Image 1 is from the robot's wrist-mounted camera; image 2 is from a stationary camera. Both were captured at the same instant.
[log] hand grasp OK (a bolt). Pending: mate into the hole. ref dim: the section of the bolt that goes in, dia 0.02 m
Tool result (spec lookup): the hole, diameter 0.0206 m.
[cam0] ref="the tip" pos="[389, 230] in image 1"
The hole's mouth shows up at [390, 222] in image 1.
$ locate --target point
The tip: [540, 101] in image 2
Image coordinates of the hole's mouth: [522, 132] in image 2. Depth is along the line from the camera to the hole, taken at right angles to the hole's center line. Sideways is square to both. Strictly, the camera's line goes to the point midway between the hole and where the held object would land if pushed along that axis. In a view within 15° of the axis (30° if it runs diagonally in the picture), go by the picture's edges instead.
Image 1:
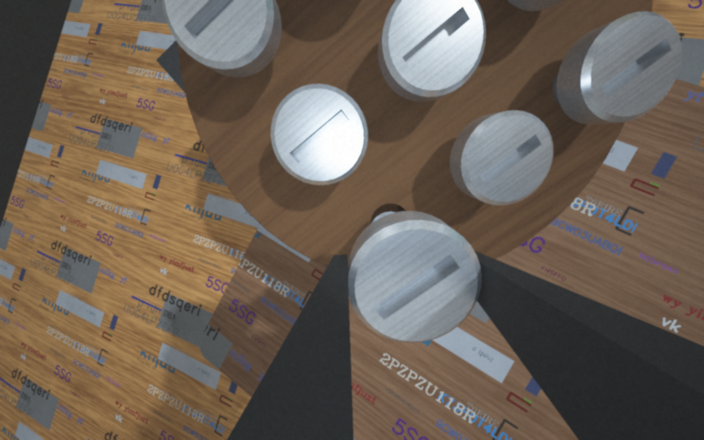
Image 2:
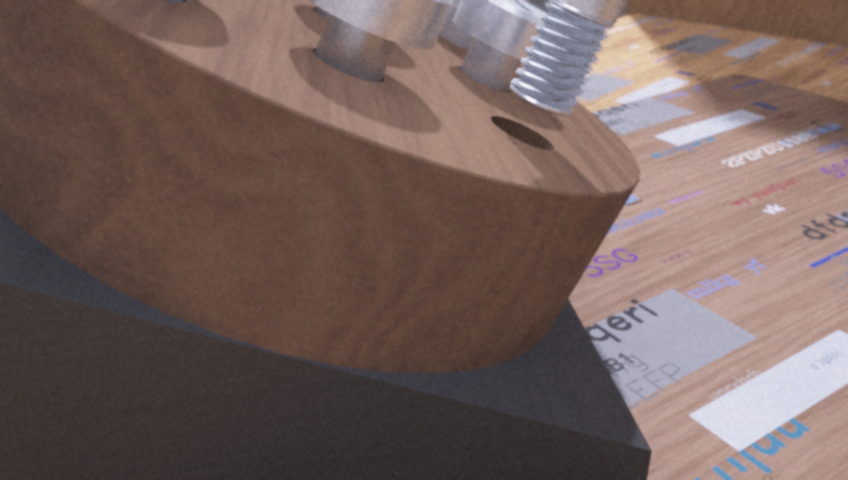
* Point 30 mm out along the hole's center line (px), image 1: [401, 241]
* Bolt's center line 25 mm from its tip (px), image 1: [396, 247]
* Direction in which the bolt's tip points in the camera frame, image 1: [0.01, -0.23, 0.97]
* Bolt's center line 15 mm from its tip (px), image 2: [562, 51]
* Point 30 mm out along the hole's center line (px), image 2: [571, 37]
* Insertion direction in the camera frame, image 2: [-0.40, 0.83, 0.40]
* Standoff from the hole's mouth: 10.8 mm
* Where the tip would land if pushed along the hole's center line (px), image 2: [522, 135]
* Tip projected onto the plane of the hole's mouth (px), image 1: [385, 224]
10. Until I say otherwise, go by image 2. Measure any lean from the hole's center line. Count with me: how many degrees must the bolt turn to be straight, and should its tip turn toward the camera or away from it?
2 degrees, toward the camera.
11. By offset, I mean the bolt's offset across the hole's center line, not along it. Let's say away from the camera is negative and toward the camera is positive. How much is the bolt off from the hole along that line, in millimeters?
+2.4 mm
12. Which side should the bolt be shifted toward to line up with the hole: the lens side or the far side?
the far side
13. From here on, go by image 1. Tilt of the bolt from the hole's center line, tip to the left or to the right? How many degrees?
Right, 1 degree
